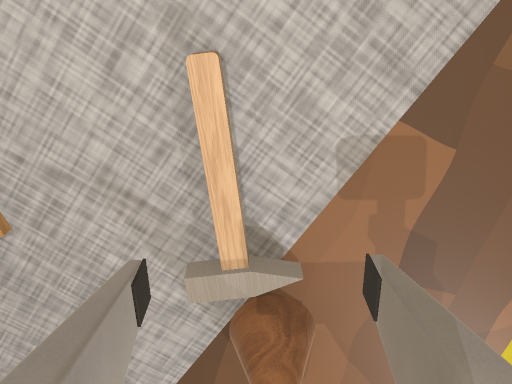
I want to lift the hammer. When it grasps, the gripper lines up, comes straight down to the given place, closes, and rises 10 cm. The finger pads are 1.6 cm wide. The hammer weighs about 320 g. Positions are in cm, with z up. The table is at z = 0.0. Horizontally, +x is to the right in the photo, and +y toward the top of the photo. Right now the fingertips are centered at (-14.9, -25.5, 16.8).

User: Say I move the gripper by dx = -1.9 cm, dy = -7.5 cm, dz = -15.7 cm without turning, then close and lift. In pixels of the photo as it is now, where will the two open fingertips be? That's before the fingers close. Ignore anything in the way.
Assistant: (179, 244) and (276, 242)

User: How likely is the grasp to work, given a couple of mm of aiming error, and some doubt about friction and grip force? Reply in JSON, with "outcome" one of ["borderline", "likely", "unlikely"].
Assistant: {"outcome": "likely"}

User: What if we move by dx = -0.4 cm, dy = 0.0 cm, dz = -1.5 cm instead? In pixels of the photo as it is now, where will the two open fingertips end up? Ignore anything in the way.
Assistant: (145, 255) and (341, 250)

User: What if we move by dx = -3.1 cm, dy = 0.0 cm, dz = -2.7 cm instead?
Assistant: (87, 240) and (271, 236)

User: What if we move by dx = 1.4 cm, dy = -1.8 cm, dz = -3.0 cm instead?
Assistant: (202, 273) and (376, 269)

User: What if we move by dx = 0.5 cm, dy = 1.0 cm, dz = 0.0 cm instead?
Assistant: (160, 252) and (382, 247)
